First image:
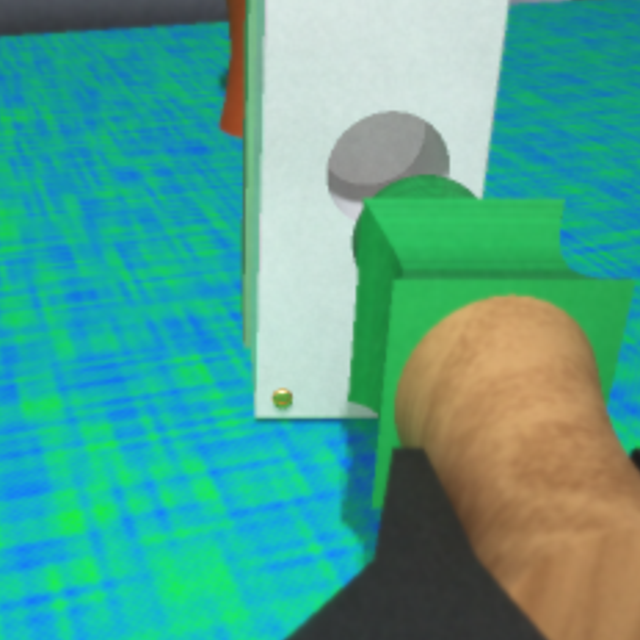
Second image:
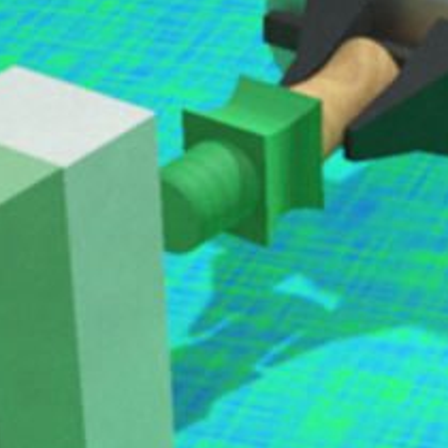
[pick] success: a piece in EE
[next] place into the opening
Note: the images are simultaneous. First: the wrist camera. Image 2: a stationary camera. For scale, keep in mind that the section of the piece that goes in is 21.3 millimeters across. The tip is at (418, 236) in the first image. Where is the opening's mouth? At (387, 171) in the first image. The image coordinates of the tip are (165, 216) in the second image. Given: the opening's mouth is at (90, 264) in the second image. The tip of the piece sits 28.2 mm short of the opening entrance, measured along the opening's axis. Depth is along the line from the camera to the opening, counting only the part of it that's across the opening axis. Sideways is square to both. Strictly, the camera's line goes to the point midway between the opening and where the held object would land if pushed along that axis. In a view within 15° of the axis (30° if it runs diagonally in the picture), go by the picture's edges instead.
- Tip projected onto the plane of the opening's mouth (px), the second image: (89, 265)
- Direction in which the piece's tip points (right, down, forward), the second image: [-0.63, 0.48, -0.61]
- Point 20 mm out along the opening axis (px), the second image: (145, 229)
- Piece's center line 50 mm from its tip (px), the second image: (289, 136)
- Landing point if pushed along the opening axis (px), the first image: (389, 173)
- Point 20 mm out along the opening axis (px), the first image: (407, 213)
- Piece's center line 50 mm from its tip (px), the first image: (503, 418)
